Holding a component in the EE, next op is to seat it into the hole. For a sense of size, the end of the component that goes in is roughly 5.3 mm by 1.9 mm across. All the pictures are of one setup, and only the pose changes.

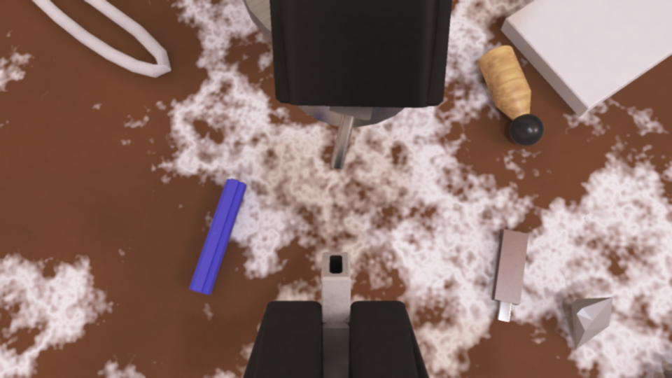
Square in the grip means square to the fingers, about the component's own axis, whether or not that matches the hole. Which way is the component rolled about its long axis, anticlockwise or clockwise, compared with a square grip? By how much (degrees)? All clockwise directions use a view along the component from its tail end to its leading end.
Anticlockwise, 3 degrees
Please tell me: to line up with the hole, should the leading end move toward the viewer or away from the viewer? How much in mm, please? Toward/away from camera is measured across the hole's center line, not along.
0 mm
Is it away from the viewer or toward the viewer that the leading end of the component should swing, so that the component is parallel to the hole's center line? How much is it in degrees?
Away, 17 degrees

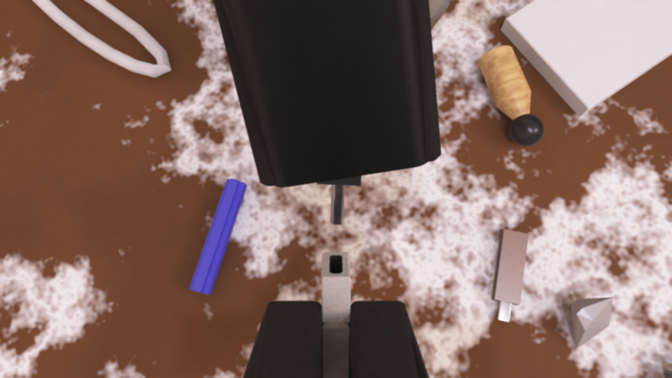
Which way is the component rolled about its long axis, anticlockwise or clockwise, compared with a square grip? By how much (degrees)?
0 degrees
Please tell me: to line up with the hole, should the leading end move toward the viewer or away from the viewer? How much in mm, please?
Away, 3 mm
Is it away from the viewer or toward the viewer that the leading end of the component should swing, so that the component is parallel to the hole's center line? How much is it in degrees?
Toward, 1 degree

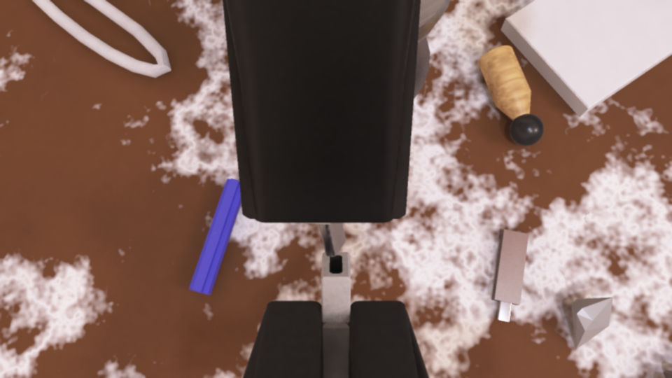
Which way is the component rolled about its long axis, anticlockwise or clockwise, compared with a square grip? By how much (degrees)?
Clockwise, 23 degrees
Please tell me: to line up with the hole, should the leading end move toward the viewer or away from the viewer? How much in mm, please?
0 mm
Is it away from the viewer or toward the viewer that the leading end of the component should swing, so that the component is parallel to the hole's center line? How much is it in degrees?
0 degrees

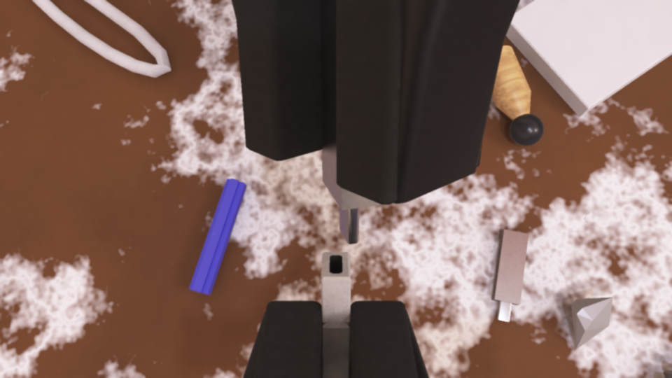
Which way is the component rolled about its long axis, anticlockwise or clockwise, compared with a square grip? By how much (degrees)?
Clockwise, 26 degrees
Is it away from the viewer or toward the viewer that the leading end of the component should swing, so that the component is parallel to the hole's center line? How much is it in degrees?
0 degrees

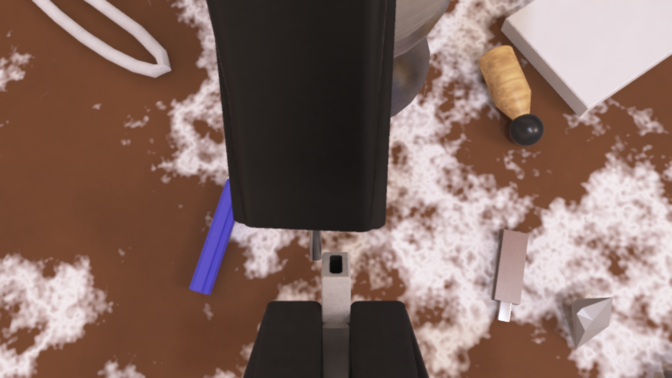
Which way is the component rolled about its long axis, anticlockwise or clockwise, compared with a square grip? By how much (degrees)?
Anticlockwise, 10 degrees
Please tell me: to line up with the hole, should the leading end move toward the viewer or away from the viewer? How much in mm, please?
Toward, 3 mm
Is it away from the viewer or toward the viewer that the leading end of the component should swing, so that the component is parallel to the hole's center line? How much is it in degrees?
0 degrees

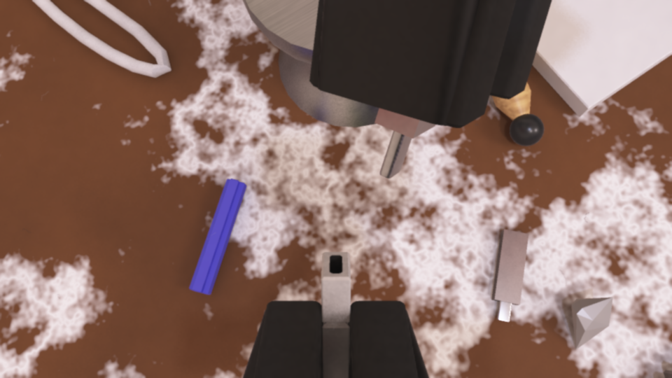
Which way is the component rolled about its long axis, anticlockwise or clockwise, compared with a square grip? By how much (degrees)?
Anticlockwise, 4 degrees
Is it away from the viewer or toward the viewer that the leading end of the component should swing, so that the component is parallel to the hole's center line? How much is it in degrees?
Away, 1 degree

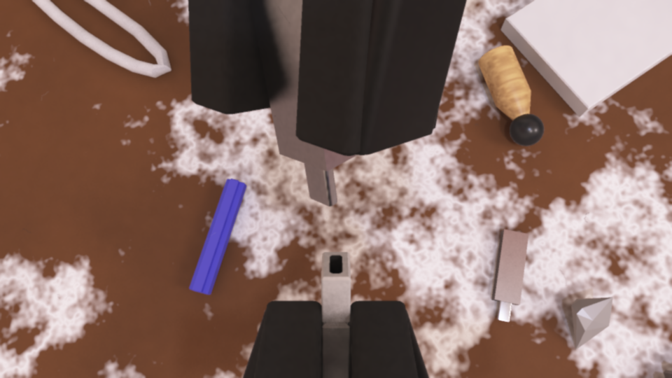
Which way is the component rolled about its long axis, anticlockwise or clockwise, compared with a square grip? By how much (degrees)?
Clockwise, 5 degrees
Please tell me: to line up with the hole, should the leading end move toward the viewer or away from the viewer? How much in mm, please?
Toward, 1 mm
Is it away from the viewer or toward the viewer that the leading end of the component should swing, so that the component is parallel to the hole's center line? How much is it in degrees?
Toward, 4 degrees

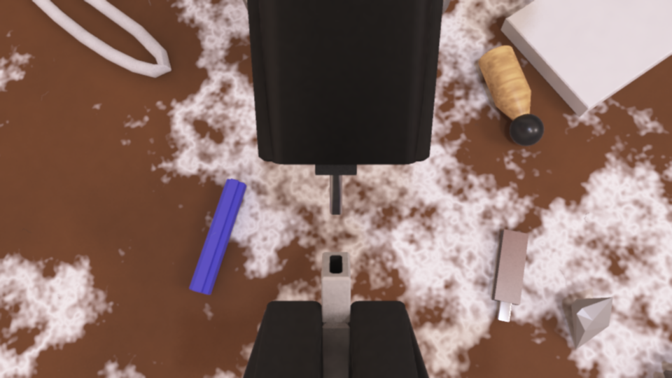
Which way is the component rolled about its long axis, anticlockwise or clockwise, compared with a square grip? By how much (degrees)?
0 degrees
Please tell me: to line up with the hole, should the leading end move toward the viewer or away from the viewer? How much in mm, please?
0 mm
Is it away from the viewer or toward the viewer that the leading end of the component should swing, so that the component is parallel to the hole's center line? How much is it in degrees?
0 degrees
